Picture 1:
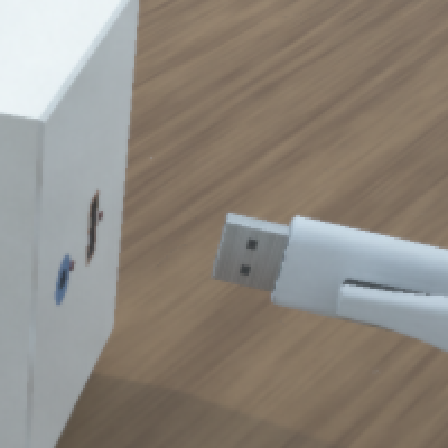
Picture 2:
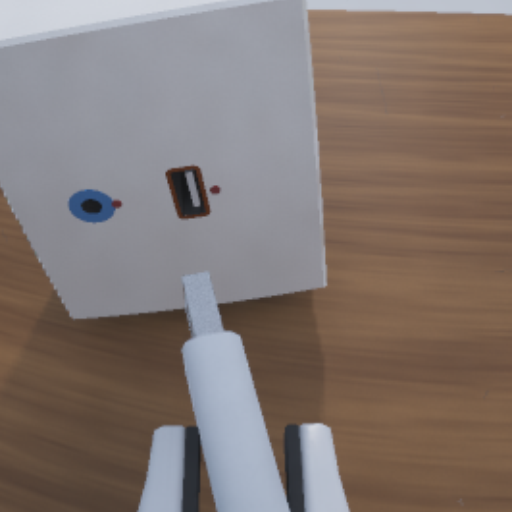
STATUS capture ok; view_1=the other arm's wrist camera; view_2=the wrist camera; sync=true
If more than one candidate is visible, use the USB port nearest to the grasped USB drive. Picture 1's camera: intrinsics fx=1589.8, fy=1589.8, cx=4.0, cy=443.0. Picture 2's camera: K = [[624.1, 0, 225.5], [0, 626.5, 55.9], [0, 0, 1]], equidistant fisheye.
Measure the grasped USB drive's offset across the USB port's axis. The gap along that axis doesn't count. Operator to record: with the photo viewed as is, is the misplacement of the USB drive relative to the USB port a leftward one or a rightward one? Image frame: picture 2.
Rightward
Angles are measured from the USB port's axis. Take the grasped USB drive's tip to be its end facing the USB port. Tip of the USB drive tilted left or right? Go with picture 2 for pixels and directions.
Left
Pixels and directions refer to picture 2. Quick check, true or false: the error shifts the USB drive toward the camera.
True
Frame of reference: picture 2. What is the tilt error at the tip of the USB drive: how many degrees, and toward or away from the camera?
6° toward the camera
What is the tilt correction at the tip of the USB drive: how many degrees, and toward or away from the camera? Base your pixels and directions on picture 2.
6° away from the camera
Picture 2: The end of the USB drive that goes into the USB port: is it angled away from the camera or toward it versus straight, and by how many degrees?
Toward the camera, 6°
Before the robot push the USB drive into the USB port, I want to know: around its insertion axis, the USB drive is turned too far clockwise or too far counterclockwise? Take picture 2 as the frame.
Too far clockwise
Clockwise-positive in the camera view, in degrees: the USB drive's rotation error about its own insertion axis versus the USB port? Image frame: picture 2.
7°
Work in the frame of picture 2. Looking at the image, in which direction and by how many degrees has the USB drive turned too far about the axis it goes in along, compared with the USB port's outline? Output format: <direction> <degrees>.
clockwise 7
